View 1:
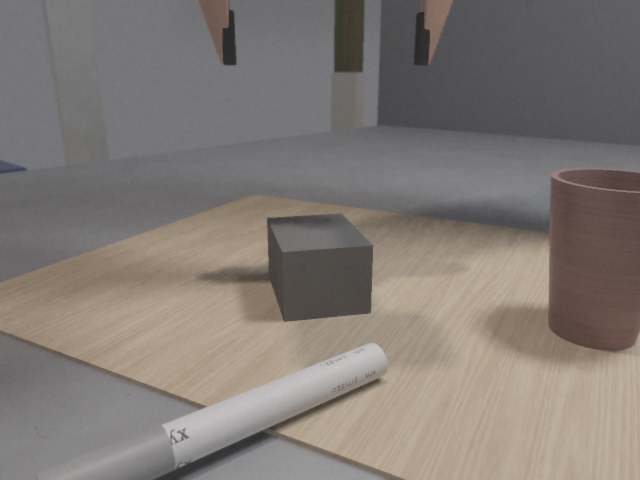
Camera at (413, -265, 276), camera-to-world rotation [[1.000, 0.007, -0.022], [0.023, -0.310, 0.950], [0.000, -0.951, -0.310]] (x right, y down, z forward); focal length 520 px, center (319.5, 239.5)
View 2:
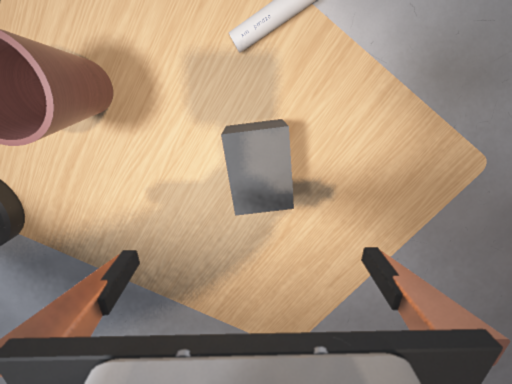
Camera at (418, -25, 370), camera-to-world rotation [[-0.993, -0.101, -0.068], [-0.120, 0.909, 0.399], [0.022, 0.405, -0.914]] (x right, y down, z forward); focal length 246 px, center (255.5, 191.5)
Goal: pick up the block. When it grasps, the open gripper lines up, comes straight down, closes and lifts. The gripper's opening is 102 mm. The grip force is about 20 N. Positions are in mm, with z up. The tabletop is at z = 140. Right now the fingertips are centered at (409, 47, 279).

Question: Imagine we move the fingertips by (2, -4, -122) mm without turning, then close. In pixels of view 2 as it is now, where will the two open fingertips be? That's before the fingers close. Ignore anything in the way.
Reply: (192, 165) and (305, 164)

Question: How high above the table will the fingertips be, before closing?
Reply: 17 mm

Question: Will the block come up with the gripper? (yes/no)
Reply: yes

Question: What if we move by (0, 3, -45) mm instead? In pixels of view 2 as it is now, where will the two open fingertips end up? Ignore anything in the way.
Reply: (169, 213) and (331, 212)

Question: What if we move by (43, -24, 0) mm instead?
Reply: (24, 198) and (277, 196)

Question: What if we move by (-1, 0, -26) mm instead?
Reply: (160, 226) and (343, 224)
